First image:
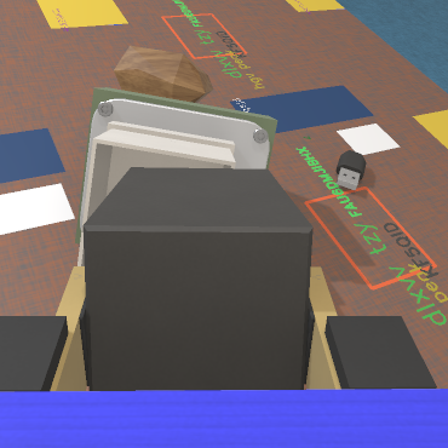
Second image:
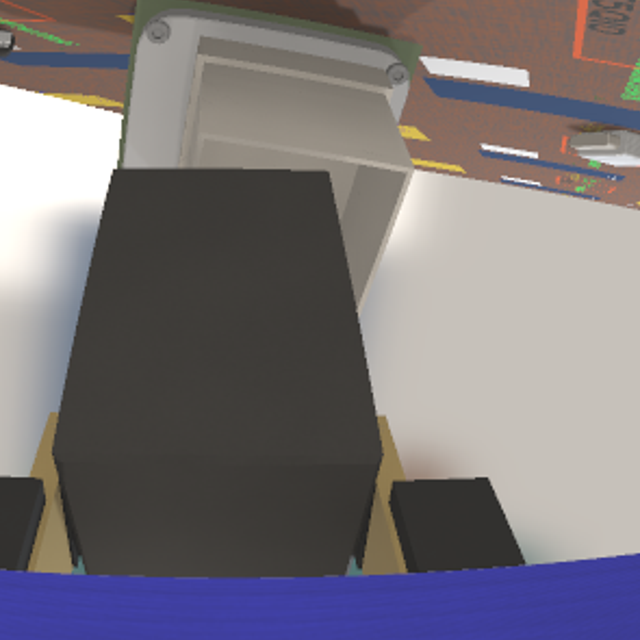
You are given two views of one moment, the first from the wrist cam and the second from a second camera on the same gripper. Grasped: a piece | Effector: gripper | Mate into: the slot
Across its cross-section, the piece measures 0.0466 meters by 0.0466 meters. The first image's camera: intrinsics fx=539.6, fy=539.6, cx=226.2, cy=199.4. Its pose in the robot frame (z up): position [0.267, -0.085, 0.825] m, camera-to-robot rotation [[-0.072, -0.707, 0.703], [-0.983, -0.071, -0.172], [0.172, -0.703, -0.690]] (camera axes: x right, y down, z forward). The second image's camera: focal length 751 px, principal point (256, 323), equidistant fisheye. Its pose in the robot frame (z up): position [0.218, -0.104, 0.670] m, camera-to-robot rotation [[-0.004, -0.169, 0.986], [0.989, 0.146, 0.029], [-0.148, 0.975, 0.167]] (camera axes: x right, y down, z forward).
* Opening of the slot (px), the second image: (285, 238)
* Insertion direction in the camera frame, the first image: [-0.05, -0.21, 0.98]
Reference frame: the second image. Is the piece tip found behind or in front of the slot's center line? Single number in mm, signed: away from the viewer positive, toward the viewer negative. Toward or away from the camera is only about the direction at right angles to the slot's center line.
-3.8
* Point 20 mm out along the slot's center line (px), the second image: (290, 291)
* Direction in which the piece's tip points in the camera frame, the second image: [-0.03, -0.68, 0.74]
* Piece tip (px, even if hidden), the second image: (219, 252)
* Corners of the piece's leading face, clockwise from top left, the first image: (134, 169), (264, 171), (260, 293), (135, 293)
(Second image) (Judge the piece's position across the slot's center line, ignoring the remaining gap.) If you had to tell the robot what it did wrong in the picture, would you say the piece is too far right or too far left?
I'd say it's too far left.
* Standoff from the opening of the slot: 9.2 mm
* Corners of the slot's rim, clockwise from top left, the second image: (203, 138), (407, 172), (352, 322), (175, 299)
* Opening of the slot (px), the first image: (154, 219)
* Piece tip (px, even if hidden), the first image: (199, 233)
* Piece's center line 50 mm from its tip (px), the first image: (198, 285)
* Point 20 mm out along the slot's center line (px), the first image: (149, 234)
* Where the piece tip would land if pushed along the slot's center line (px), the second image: (219, 229)
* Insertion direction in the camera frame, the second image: [-0.03, -0.68, 0.74]
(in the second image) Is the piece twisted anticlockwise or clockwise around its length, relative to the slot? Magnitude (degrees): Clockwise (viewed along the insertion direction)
Anticlockwise, 9 degrees
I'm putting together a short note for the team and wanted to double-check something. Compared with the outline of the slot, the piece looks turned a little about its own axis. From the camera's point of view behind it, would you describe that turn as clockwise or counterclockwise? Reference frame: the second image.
Counterclockwise
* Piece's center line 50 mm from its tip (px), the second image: (217, 416)
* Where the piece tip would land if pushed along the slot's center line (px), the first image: (199, 226)
